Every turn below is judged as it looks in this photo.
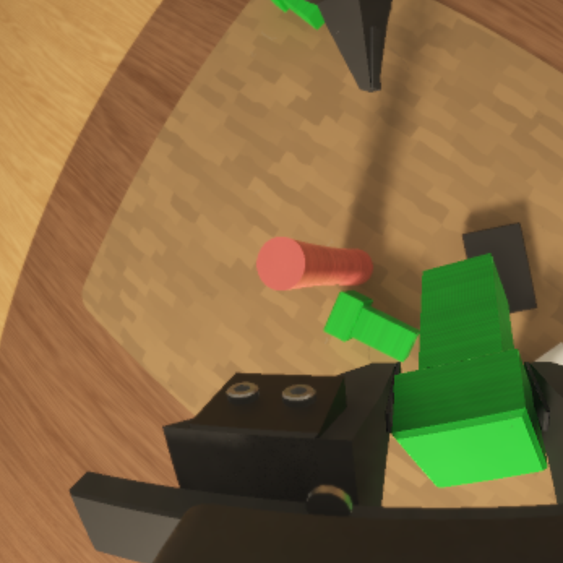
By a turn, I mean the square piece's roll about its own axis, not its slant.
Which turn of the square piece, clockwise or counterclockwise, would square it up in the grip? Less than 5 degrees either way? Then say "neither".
clockwise
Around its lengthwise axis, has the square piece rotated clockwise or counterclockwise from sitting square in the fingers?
counterclockwise
